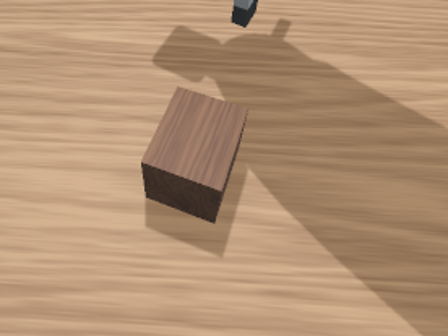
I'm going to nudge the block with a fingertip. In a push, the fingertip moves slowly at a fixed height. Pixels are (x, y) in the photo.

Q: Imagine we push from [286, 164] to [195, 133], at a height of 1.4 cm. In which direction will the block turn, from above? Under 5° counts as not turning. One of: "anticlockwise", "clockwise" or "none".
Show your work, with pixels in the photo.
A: In the photo, it goes mostly left.
The center of mass is at [195, 154]. Projected to the push's height, it's at [195, 160].
The push's line passes above the center of mass.
Pushing left, above the center of mass, turns it counterclockwise.
Answer: anticlockwise
